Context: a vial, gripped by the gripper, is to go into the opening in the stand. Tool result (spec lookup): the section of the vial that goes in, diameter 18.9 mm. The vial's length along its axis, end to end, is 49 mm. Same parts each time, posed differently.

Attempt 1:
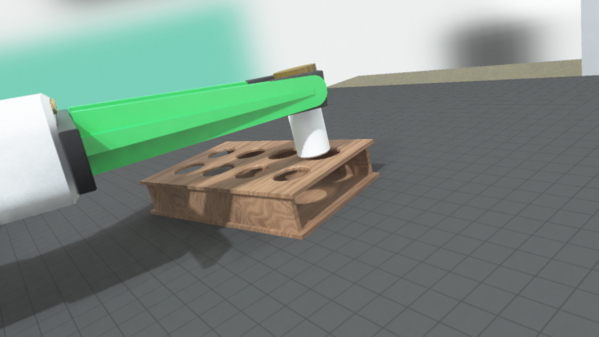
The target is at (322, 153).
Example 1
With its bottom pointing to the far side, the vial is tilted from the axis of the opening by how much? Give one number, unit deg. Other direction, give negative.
-2
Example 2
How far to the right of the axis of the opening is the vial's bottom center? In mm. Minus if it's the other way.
-4.7
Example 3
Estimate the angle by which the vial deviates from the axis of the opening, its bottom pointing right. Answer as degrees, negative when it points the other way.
+1
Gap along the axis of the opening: 2.1 mm

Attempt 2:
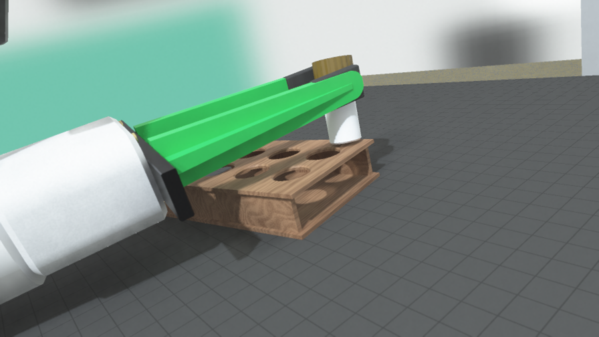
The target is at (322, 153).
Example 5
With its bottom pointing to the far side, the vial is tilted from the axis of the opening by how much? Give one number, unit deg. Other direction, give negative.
-9
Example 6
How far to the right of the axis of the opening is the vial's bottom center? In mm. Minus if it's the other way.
+14.7
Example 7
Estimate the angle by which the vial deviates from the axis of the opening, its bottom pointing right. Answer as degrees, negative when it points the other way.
-2
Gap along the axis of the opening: 1.5 mm

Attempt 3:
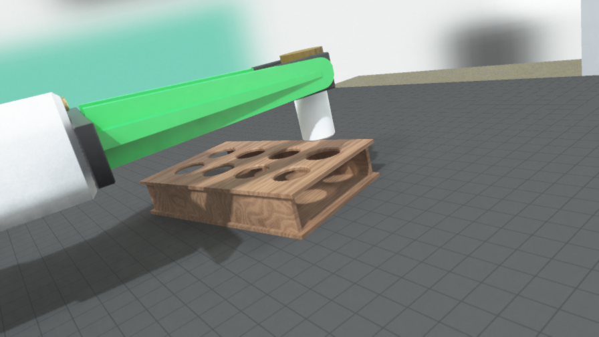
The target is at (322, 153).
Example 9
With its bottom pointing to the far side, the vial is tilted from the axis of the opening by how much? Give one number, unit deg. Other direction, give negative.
0
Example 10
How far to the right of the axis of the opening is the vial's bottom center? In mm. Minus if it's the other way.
0.0
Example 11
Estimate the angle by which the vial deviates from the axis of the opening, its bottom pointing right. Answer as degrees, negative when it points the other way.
0
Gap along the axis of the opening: 10.1 mm

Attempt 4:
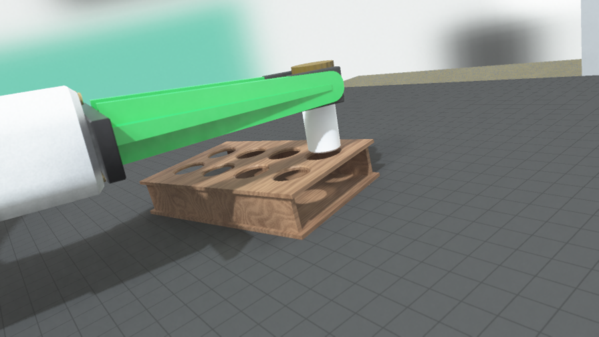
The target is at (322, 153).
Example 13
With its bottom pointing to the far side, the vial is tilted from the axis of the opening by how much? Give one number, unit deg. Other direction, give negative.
-1
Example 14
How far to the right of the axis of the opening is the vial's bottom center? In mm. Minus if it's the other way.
+1.6
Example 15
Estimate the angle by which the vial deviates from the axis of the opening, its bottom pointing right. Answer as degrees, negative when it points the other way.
-3
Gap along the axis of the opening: 2.2 mm

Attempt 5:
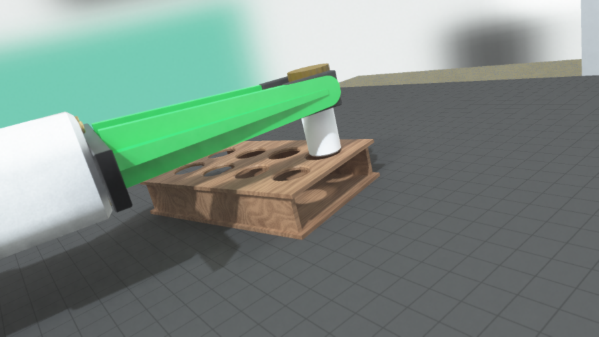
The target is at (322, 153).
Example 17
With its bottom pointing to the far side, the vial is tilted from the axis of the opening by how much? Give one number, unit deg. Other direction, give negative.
0
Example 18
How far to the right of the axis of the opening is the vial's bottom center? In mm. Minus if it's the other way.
+1.7
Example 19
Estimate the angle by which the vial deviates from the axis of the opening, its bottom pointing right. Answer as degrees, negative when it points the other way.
0
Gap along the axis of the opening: 0.2 mm

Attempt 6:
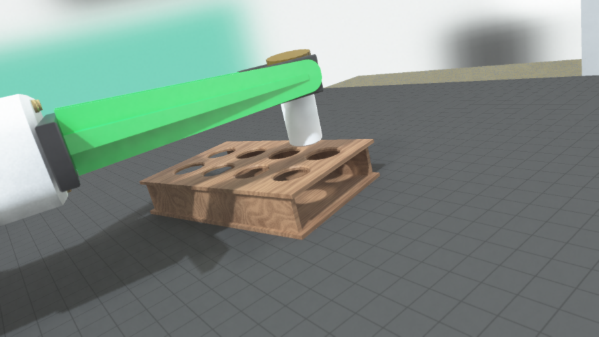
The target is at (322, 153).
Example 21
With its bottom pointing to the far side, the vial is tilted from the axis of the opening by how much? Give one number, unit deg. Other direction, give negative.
+6
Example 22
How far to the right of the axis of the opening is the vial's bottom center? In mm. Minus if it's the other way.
-7.7
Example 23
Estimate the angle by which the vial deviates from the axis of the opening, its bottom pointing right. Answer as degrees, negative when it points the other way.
-1
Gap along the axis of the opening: 10.4 mm
